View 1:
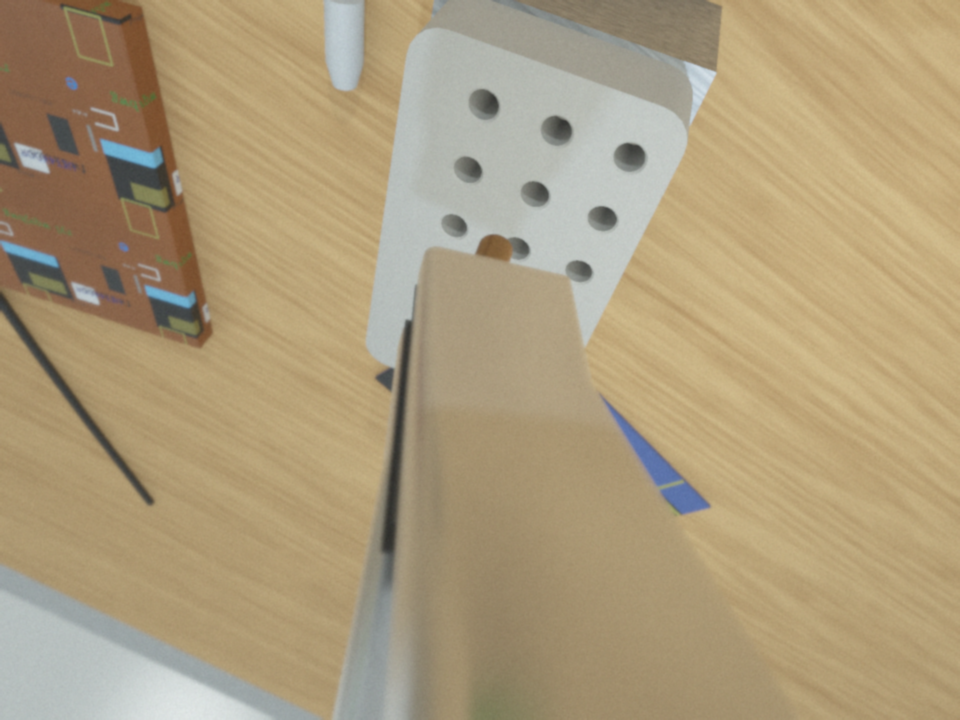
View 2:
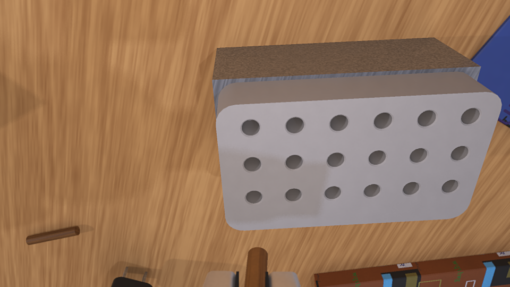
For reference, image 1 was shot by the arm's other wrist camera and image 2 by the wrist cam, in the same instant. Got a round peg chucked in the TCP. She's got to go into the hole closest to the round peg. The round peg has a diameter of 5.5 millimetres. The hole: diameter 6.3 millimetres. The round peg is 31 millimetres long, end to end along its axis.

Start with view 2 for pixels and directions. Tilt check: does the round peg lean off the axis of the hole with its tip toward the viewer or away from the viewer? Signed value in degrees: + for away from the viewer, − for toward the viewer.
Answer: 3

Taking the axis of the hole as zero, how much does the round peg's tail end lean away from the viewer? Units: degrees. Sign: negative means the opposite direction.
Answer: -3

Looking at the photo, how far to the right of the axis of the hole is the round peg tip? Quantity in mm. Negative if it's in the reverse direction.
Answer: -0.1

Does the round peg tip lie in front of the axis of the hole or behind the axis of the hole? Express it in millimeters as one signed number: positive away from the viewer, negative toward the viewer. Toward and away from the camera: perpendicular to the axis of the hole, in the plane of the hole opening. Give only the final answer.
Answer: 1.6

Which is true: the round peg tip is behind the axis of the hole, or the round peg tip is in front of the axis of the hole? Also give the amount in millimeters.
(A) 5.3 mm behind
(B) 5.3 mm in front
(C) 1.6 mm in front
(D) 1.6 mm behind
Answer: D

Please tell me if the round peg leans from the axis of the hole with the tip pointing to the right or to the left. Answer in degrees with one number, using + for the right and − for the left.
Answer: 6

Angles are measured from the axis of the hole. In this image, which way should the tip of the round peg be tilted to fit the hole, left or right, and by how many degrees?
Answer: Left, 6 degrees
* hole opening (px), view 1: (555, 132)
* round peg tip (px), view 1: (495, 249)
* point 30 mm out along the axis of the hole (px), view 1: (520, 215)
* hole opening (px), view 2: (252, 165)
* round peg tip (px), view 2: (257, 254)
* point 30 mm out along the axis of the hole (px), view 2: (256, 222)
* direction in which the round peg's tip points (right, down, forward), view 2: [0.06, -0.47, 0.88]
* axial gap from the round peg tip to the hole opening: 40.9 mm
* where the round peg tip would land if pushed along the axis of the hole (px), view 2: (252, 168)
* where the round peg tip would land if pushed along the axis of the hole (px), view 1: (548, 128)
